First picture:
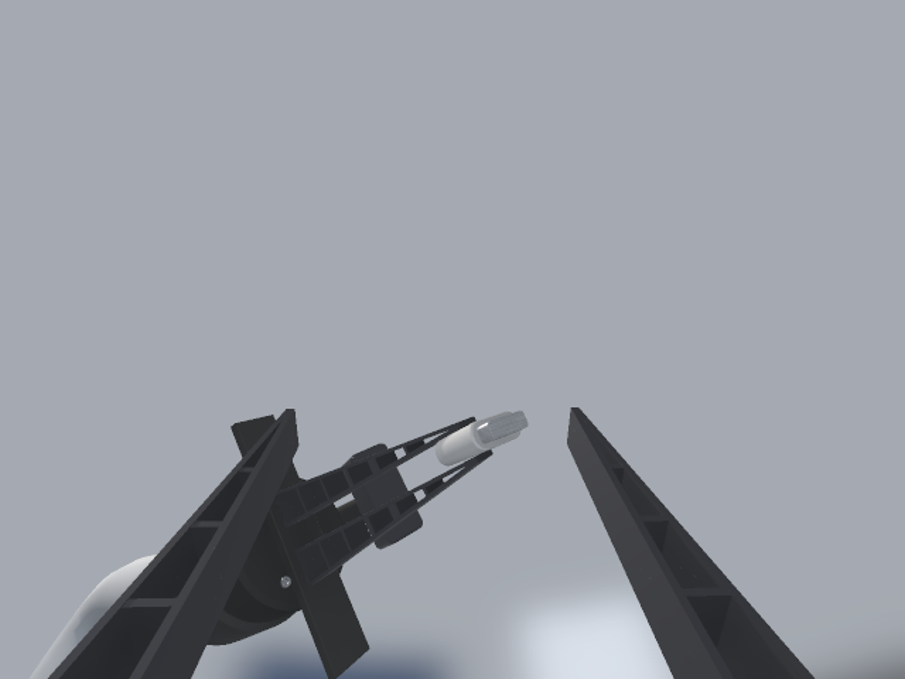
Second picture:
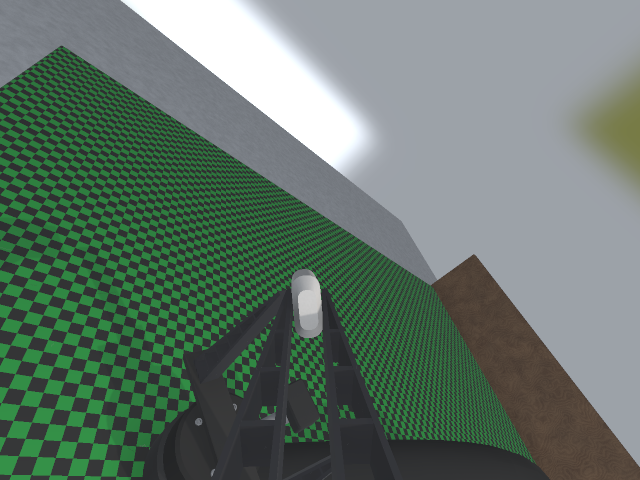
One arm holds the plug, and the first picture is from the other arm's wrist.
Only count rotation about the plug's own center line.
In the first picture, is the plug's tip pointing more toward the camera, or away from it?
Toward
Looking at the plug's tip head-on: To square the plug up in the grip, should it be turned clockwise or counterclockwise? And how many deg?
Counterclockwise, 5°
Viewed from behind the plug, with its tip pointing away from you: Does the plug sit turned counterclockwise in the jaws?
Yes
